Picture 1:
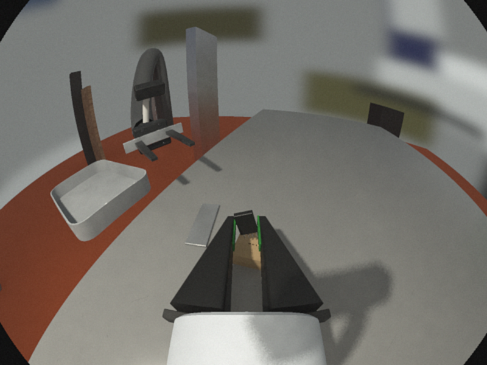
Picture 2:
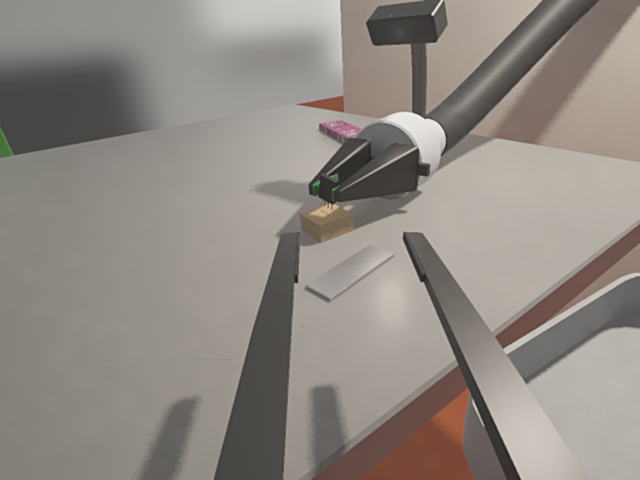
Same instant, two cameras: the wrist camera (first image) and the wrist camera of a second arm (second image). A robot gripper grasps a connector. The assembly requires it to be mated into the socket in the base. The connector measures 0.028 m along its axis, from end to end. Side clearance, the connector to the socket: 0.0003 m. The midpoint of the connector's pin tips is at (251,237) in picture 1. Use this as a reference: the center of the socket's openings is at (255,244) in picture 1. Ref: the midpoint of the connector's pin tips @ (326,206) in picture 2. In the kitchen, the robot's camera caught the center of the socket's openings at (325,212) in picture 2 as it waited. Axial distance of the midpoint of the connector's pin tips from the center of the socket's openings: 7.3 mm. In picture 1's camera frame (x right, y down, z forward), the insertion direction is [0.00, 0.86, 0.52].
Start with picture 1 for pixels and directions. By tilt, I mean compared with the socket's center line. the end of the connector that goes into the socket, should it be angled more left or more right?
left

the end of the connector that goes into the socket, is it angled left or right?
right

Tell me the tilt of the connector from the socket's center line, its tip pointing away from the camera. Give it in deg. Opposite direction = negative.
-3

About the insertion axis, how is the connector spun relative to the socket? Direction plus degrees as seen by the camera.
CCW 17°

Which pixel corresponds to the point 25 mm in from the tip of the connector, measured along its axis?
(243,215)

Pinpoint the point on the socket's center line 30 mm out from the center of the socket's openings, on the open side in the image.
(256,220)

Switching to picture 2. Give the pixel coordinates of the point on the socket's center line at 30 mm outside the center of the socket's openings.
(322,178)

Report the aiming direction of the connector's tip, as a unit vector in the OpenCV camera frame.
[-0.08, 0.75, 0.66]

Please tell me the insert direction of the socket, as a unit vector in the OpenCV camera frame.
[0.07, 0.87, 0.48]

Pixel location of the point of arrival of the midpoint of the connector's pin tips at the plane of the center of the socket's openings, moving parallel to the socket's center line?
(326,214)

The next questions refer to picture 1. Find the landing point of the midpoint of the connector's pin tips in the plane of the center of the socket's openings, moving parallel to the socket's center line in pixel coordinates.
(251,242)

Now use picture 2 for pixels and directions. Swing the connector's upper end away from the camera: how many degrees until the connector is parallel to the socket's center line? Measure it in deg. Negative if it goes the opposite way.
13

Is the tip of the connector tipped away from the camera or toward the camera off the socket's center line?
away
